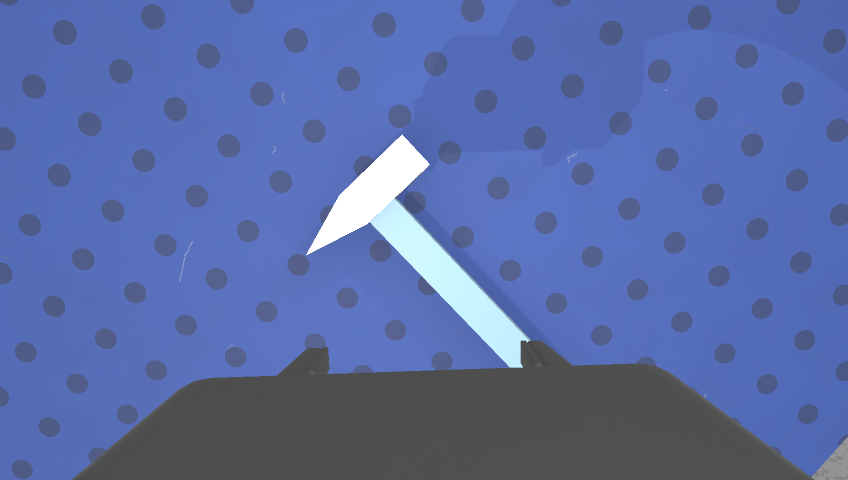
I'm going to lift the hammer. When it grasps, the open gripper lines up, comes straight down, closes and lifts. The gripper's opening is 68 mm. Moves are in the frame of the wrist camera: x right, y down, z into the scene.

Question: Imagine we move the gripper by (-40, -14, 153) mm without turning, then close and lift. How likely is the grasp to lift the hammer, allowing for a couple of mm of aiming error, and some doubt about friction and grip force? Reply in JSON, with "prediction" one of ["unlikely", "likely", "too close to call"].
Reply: {"prediction": "unlikely"}

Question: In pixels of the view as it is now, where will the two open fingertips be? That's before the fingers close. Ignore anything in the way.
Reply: (323, 278) and (416, 275)
